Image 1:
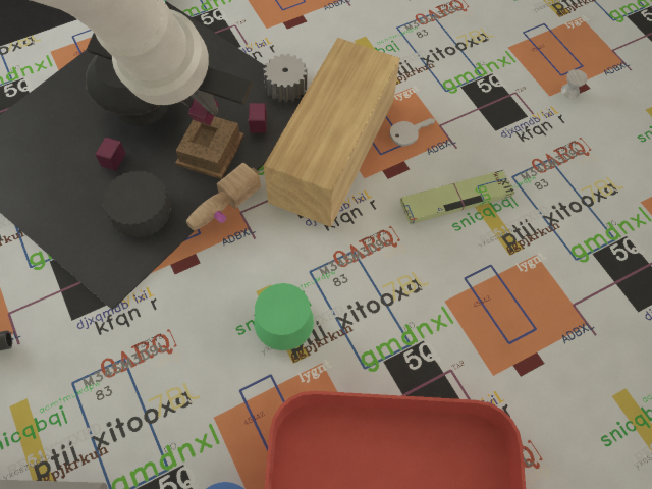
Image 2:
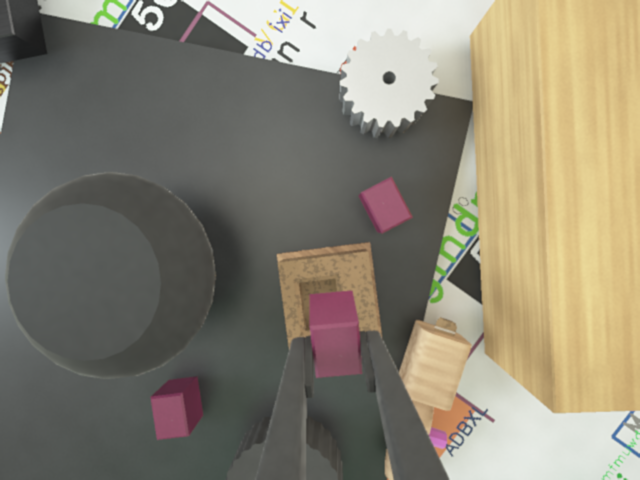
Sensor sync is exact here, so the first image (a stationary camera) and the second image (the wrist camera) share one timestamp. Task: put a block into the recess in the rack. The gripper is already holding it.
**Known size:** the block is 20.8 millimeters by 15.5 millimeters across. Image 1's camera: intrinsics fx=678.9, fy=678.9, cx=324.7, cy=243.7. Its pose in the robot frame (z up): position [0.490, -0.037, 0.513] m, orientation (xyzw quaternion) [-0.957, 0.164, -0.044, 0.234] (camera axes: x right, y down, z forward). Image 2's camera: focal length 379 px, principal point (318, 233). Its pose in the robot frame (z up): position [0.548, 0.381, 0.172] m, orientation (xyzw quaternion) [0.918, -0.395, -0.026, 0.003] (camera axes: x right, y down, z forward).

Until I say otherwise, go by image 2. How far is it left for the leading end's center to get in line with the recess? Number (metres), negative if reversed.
0.0062

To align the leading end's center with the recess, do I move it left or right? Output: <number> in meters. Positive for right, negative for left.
-0.0062

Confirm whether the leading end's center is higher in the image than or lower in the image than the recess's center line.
higher

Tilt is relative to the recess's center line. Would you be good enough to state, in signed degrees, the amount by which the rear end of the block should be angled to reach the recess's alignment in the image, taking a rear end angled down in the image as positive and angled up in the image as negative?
-20°

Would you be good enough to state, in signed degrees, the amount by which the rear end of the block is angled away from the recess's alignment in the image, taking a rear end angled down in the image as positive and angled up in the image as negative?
+20°

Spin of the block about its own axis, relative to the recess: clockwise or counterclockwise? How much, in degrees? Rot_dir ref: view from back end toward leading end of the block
clockwise, 2°

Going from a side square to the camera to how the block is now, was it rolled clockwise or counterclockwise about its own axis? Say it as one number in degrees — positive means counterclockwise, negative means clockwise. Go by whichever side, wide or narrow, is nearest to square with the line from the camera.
0
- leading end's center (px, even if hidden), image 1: (206, 112)
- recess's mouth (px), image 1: (204, 133)
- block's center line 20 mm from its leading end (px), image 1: (200, 105)
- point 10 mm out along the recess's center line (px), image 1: (202, 127)
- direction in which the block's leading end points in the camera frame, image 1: [0.09, 0.14, 0.99]
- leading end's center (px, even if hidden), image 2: (333, 315)
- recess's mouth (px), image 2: (320, 305)
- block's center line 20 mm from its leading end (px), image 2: (336, 350)
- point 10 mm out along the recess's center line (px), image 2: (319, 310)
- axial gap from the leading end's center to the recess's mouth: 0.0306 m
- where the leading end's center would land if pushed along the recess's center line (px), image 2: (333, 298)
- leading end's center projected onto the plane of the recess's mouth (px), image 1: (211, 133)

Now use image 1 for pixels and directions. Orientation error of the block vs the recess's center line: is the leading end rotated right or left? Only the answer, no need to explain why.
right

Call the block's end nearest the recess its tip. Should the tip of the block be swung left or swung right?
It should be swung left.
